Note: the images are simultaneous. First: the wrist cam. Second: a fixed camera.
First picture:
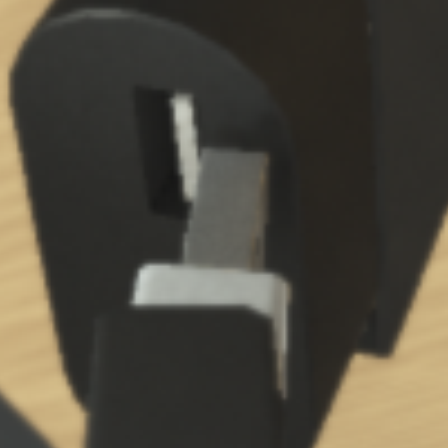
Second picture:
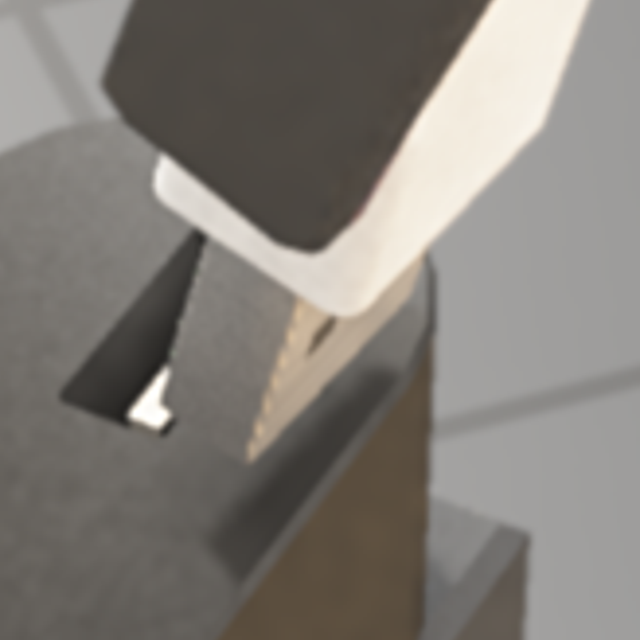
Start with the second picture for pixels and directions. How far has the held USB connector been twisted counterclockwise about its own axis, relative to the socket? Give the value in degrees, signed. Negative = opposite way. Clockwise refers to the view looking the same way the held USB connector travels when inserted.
-5

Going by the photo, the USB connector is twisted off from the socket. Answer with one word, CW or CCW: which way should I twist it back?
CCW

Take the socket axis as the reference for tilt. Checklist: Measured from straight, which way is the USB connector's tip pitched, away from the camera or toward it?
The tip is pitched 8° away from the camera.

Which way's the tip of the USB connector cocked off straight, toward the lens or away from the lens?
Away

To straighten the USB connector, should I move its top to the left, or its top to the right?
Top to the left

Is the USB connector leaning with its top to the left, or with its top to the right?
Top to the right

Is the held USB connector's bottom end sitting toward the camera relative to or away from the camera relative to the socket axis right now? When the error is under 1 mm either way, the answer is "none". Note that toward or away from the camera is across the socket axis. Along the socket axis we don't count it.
toward

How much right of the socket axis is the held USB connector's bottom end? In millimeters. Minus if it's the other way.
4.0

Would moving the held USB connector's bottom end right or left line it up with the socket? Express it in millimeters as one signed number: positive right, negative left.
-4.0
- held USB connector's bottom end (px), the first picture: (234, 210)
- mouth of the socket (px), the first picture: (172, 156)
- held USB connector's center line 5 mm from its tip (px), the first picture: (226, 261)
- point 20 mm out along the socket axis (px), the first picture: (59, 355)
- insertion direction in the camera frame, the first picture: [0.35, -0.48, 0.80]
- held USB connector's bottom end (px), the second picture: (283, 350)
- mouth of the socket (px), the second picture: (183, 326)
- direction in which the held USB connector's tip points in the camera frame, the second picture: [-0.20, 0.63, 0.75]
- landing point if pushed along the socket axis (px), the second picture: (283, 396)
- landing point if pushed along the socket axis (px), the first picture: (245, 186)

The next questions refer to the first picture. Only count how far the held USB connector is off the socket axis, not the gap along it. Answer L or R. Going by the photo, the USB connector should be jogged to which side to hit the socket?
L
